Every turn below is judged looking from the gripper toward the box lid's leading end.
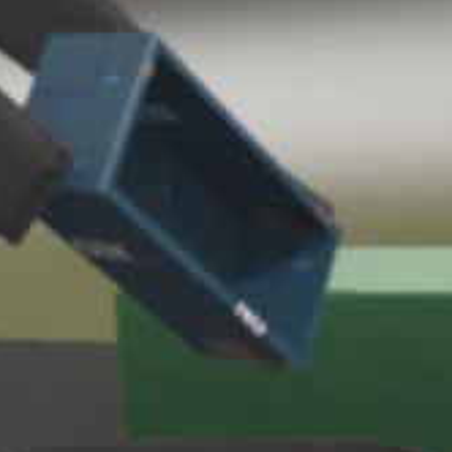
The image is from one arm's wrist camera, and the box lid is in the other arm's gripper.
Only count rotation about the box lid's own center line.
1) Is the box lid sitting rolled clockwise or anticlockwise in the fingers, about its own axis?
anticlockwise
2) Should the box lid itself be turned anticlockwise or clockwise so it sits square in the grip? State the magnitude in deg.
clockwise, 21°
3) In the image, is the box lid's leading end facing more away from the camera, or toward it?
toward
